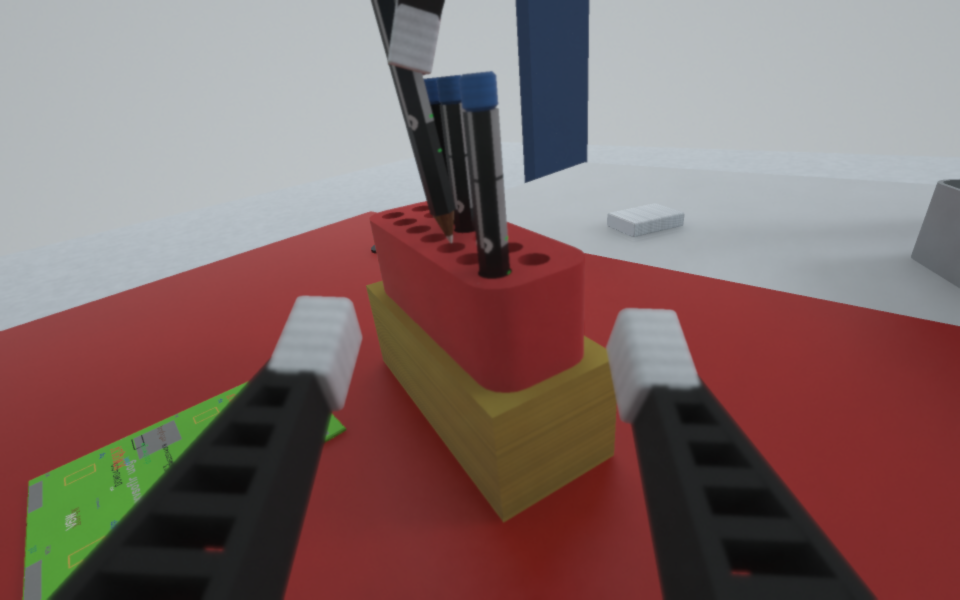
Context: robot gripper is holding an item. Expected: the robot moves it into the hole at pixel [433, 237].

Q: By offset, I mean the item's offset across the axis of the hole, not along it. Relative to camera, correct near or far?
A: Far

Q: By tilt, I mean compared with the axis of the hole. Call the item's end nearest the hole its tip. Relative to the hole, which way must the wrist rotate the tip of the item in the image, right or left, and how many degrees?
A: Left, 7 degrees

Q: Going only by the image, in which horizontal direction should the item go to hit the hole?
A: Leftward

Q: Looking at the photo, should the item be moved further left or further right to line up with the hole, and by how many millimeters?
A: Further left, 6 mm

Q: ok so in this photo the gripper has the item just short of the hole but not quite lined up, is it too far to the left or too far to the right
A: too far to the right
